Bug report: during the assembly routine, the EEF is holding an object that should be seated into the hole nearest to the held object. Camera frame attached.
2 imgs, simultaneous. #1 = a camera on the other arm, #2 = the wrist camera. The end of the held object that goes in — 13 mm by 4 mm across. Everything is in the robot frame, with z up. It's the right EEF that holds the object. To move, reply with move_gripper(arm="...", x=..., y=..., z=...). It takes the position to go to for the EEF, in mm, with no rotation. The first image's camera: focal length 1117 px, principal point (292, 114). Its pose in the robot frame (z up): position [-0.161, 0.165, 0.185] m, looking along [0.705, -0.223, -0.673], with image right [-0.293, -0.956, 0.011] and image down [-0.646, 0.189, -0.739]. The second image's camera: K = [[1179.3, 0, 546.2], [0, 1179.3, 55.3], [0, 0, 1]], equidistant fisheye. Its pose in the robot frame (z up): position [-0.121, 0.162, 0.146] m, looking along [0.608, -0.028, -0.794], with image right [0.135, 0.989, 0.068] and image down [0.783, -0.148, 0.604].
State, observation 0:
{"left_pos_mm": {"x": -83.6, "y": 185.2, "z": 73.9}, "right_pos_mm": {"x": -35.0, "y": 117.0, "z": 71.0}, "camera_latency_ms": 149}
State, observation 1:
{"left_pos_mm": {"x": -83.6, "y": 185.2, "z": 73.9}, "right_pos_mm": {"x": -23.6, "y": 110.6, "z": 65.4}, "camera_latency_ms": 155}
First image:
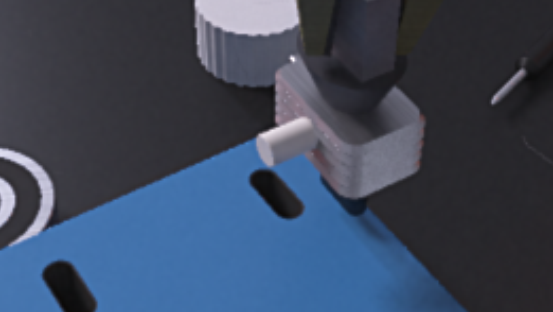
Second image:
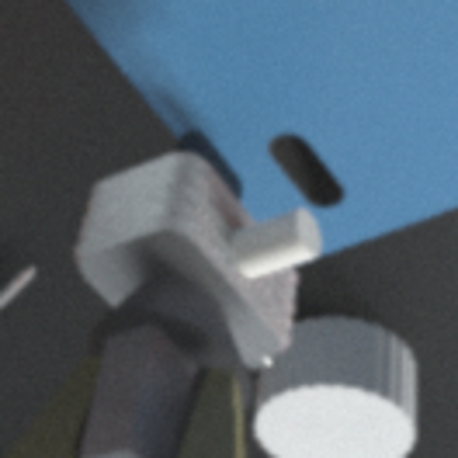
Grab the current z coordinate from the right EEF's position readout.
65.4 mm
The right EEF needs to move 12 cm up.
move_gripper(arm="right", x=-23.6, y=110.6, z=185.4)
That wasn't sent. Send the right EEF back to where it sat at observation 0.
move_gripper(arm="right", x=-35.0, y=117.0, z=71.0)
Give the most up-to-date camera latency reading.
155 ms
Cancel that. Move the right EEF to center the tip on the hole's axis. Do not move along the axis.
move_gripper(arm="right", x=-16.4, y=121.9, z=65.4)
